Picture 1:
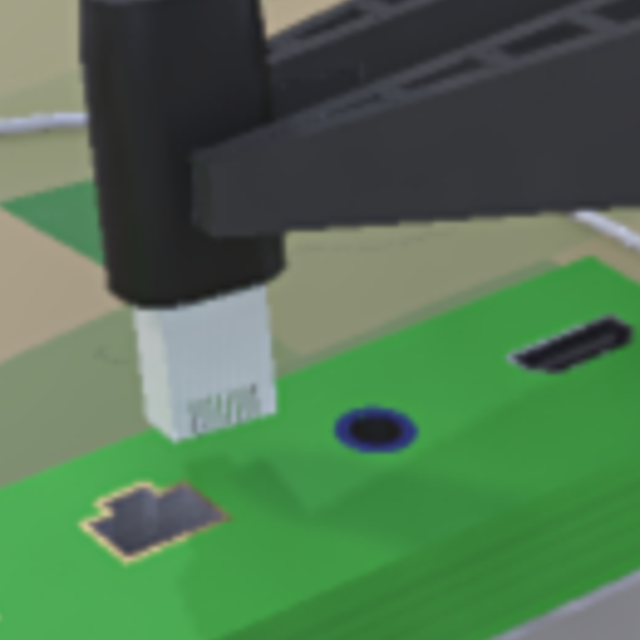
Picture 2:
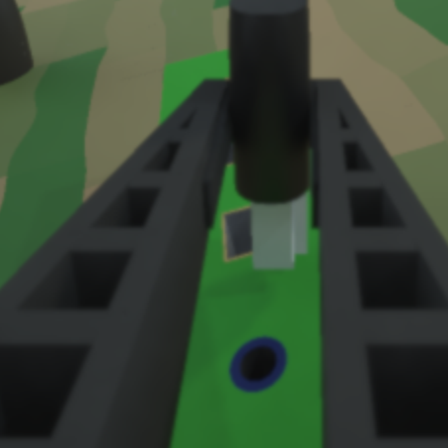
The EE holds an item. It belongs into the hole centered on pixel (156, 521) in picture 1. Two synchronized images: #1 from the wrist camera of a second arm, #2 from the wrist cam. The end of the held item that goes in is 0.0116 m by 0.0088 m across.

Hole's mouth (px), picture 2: [243, 230]
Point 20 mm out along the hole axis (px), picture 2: [218, 144]

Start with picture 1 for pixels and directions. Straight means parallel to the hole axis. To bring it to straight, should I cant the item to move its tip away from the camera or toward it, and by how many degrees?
Tip away from the camera, 9°

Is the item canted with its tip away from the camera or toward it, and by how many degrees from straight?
Tip toward the camera, 9°
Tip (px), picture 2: [275, 244]

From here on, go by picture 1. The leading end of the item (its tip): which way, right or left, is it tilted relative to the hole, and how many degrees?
Right, 6°
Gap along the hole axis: 5.0 mm
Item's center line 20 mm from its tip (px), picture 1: [192, 234]

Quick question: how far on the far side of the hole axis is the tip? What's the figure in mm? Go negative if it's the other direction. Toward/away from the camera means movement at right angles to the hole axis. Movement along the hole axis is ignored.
11.4
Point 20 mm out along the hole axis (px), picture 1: [157, 350]
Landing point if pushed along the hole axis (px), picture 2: [281, 266]
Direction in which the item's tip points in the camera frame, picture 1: [0.11, 0.89, 0.44]

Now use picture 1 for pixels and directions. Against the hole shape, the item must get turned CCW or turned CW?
CCW

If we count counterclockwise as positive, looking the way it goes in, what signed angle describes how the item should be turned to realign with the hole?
10°

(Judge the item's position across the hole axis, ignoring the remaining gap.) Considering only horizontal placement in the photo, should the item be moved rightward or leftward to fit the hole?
It should be moved leftward.

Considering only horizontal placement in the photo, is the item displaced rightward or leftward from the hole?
It's displaced rightward.
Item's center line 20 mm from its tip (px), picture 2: [273, 144]
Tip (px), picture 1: [211, 417]
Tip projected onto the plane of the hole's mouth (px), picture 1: [211, 458]
